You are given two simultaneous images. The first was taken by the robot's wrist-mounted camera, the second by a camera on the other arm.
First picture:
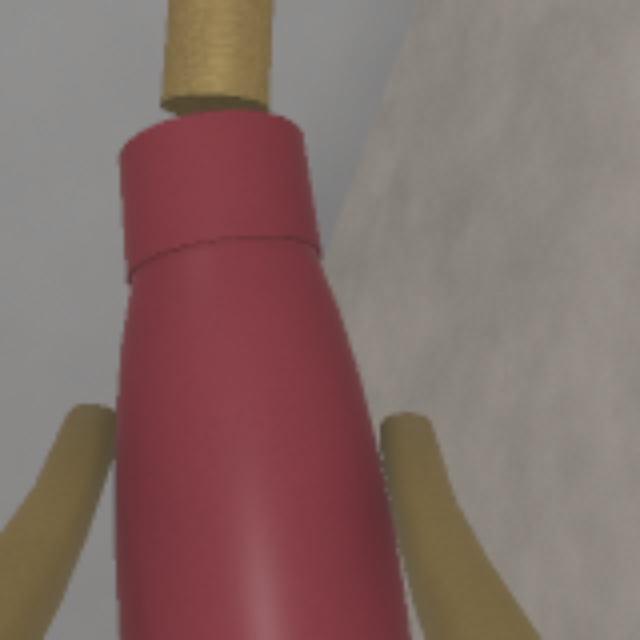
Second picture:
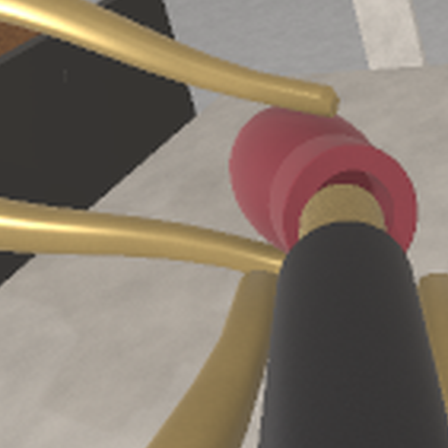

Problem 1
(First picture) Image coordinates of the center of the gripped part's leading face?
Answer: (212, 148)
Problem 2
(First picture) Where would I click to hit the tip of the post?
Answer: (215, 108)
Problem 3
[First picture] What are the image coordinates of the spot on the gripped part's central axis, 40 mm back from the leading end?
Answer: (252, 511)
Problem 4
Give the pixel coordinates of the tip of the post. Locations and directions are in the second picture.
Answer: (342, 225)
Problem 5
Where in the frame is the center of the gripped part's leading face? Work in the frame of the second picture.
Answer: (352, 215)
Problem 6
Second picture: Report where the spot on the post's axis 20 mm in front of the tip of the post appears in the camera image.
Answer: (339, 185)
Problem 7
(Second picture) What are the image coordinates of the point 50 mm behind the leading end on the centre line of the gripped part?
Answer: (297, 170)
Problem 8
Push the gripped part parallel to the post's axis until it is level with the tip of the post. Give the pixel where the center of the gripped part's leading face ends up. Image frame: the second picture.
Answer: (352, 225)
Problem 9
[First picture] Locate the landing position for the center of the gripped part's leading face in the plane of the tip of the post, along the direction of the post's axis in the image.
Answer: (214, 111)
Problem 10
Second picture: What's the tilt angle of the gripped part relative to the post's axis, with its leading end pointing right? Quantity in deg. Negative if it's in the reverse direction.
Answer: +12.1
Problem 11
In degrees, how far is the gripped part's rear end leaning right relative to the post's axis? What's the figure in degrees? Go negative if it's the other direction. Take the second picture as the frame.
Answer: -12.1
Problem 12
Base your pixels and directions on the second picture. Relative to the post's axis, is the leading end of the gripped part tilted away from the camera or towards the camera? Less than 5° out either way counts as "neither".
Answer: towards
